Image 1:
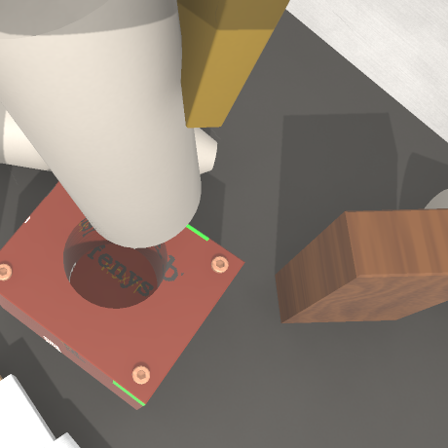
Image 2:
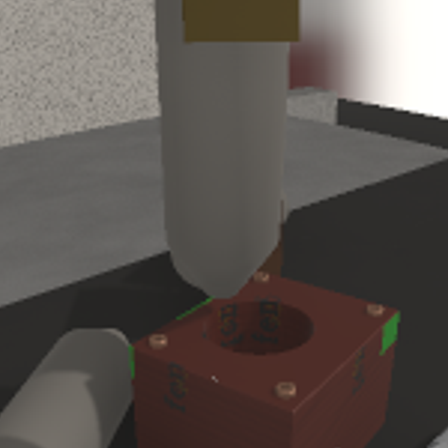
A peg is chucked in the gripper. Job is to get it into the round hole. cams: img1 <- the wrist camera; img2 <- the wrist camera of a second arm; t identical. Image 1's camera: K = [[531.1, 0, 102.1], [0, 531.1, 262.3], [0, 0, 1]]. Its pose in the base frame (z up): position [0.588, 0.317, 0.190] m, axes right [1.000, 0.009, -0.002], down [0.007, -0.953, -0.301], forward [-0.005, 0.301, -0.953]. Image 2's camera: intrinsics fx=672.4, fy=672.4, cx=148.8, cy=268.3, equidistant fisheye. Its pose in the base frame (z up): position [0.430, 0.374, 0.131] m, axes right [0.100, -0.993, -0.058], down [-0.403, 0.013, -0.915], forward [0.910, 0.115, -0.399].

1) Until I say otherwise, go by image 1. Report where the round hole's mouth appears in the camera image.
(115, 257)

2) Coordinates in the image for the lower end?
(150, 216)

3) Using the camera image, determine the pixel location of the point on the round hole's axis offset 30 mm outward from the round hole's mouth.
(117, 218)

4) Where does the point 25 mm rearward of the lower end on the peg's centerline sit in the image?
(136, 179)

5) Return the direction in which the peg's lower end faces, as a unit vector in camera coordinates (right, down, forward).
[0.23, 0.27, 0.94]

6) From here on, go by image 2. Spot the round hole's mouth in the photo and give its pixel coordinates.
(258, 325)

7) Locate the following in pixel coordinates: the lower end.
(221, 287)

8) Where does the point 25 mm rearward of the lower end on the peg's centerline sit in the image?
(222, 211)

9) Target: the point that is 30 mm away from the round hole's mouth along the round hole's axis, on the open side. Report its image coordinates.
(259, 221)

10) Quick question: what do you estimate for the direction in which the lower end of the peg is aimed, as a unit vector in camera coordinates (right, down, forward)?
[0.05, 0.80, 0.60]

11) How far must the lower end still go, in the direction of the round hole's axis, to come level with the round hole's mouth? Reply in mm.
7 mm

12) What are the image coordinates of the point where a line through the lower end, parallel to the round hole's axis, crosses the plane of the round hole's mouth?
(221, 309)

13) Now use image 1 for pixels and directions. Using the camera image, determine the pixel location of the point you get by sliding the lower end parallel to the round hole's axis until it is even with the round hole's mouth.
(149, 225)

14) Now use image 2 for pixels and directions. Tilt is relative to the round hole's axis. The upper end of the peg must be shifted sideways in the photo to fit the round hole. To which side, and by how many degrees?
Left, 2°

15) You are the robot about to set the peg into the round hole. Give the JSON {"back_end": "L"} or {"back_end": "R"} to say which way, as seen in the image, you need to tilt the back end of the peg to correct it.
{"back_end": "L"}

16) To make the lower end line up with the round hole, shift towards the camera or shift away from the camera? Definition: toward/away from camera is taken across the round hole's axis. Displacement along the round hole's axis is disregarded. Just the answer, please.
Towards

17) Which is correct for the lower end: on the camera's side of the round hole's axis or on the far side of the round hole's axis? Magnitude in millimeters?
10 mm to the far side

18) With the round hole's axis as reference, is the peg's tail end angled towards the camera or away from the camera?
Towards

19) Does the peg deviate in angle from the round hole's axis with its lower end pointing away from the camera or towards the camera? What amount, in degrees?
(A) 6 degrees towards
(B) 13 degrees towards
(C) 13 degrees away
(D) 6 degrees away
C

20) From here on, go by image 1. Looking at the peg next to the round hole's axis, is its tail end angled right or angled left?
Left
